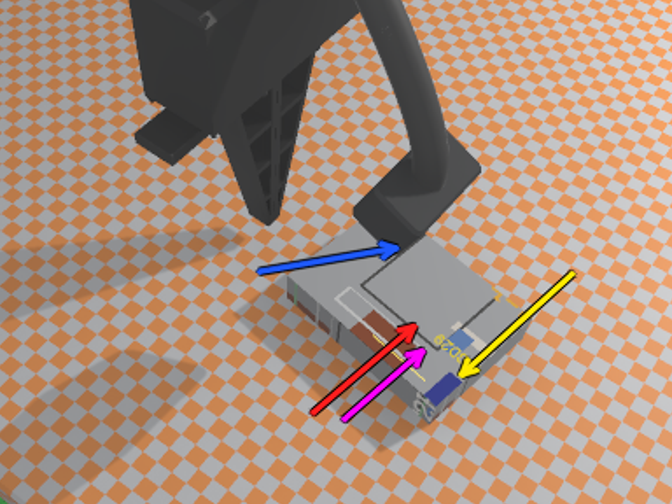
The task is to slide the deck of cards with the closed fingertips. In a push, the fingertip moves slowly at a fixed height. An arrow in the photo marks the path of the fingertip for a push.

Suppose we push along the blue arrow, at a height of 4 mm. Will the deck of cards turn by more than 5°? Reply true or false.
true

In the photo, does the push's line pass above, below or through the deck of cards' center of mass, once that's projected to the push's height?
Above it

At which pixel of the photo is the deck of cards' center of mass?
(405, 307)

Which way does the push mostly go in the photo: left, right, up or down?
right

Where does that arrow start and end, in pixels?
From (259, 271) to (395, 248)
